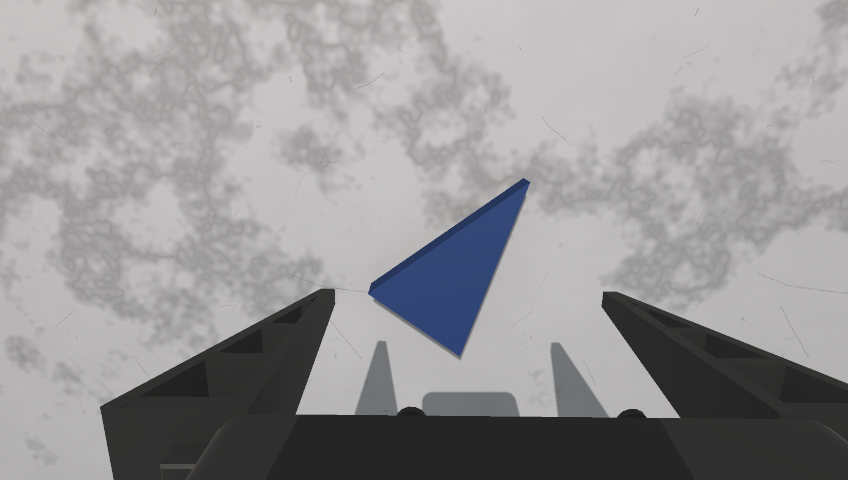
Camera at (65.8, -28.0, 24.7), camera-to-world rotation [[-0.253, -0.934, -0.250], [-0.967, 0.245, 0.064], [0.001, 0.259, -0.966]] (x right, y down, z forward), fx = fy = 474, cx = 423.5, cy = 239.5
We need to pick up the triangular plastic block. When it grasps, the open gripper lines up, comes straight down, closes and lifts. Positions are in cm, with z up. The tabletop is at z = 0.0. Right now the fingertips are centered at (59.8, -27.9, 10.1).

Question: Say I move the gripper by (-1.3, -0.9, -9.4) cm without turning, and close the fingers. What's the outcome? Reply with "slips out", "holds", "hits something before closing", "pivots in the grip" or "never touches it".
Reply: holds
